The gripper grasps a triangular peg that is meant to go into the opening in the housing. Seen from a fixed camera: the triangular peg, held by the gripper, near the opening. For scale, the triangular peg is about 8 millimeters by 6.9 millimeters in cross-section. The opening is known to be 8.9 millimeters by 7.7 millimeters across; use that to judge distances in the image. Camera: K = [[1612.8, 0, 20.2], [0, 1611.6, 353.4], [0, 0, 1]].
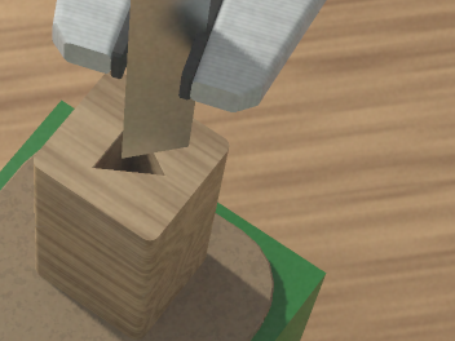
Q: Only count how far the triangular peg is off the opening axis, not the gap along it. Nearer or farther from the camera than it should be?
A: nearer
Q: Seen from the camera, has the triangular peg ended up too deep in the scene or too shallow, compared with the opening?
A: Too shallow
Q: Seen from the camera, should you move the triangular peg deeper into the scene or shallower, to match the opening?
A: Deeper
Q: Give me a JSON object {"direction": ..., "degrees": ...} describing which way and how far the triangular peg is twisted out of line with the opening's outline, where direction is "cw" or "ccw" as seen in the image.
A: {"direction": "ccw", "degrees": 17}
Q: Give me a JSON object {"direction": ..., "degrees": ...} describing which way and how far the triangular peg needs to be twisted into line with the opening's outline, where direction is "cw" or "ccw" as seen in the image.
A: {"direction": "cw", "degrees": 17}
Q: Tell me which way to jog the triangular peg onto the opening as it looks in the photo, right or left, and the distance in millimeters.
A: Left, 2 millimeters
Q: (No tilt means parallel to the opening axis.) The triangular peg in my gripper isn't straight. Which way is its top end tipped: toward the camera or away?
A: Toward the camera.
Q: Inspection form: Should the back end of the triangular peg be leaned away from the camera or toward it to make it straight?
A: The back end should be leaned 3° away from the camera.
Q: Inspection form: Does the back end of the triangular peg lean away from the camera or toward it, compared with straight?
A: The back end leans 3° toward the camera.
